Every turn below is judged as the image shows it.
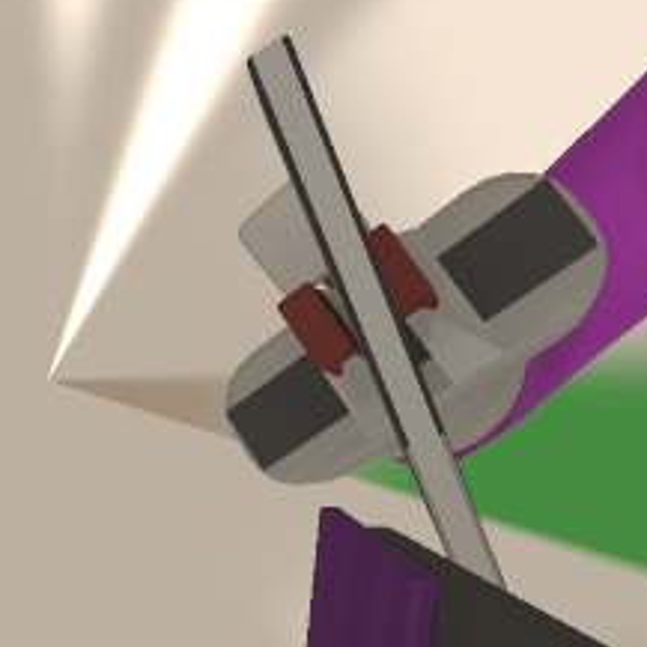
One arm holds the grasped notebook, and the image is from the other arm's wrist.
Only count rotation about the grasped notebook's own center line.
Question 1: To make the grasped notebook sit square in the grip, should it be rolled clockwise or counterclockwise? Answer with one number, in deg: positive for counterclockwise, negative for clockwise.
13
